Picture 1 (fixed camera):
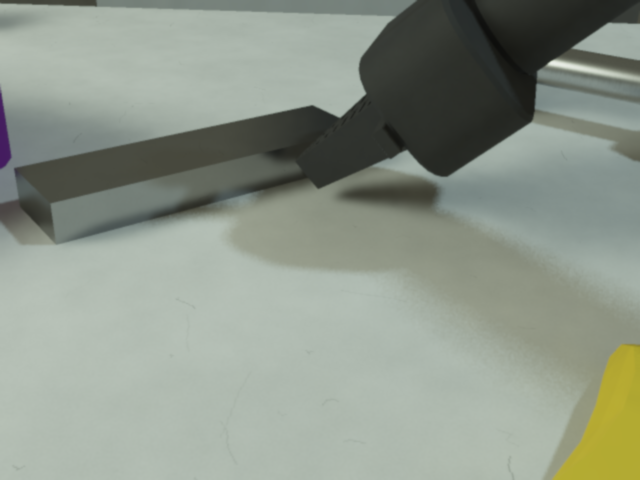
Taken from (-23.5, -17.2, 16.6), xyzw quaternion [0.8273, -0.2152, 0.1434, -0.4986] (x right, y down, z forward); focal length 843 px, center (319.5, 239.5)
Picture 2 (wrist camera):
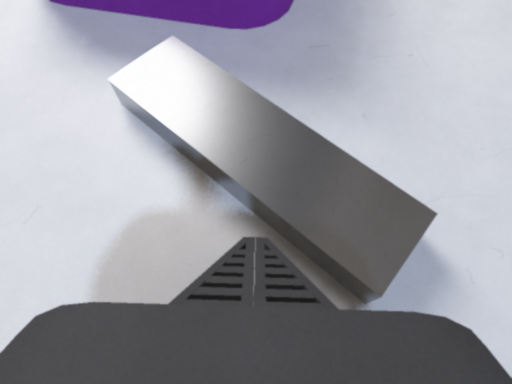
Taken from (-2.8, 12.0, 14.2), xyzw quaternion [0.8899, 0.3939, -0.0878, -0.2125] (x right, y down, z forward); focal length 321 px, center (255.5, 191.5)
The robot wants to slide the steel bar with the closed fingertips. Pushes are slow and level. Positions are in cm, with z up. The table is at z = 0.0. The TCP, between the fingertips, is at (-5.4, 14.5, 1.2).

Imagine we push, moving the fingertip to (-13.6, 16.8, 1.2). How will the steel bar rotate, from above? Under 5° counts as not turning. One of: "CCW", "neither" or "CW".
CW
